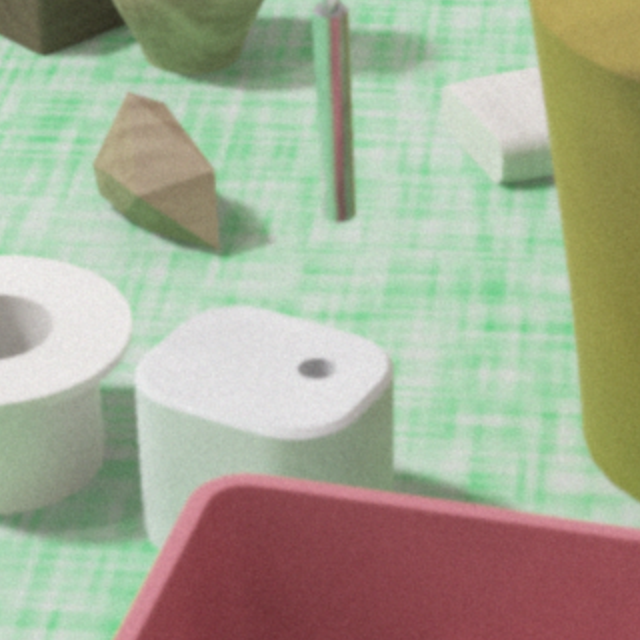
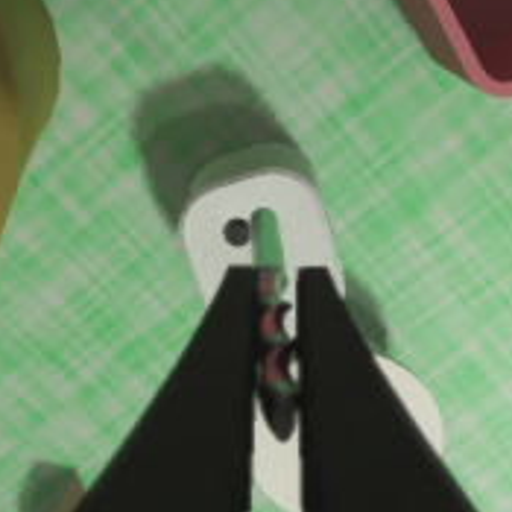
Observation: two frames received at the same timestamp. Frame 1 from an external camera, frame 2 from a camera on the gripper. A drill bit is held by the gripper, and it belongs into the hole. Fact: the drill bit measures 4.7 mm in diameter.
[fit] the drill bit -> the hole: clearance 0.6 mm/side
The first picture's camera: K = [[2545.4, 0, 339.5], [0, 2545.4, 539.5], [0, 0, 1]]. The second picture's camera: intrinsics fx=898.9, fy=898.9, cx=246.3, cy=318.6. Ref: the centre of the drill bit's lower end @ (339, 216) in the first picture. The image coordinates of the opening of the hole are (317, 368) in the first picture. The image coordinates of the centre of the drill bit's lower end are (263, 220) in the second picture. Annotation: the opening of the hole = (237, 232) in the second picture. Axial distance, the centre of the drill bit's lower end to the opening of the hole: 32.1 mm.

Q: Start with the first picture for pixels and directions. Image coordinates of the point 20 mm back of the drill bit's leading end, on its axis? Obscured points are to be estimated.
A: (333, 85)
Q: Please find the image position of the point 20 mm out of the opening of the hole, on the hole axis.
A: (315, 250)
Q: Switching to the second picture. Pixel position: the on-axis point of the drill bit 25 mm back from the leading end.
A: (268, 267)
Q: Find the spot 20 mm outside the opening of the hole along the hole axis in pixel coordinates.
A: (233, 262)
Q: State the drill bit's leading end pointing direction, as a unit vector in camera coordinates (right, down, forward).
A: [-0.01, -0.36, 0.93]
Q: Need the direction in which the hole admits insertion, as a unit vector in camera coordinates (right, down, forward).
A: [0.03, -0.36, 0.93]
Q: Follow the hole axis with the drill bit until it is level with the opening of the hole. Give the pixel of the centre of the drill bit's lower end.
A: (266, 178)
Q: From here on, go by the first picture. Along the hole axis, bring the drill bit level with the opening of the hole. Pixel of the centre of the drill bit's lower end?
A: (341, 412)
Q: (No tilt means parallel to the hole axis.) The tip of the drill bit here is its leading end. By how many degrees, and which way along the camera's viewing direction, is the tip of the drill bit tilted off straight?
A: 2° away from the camera
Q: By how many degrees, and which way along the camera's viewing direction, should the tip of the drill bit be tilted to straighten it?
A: 2° toward the camera
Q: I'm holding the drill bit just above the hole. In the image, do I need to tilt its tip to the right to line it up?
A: No
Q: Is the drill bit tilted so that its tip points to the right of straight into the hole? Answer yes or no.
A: yes
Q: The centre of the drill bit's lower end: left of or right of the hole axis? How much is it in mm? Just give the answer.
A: 3.4 mm right
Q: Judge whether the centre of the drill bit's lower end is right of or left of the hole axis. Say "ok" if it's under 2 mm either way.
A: Right
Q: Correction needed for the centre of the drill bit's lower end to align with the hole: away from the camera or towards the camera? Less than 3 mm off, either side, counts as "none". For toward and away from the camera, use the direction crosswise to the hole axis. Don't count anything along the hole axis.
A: Away
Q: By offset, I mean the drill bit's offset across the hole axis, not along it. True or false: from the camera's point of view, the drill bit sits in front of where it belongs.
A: True
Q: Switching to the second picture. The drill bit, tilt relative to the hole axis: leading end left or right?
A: Left
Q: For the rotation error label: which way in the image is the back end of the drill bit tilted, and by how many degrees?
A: Right, 2°
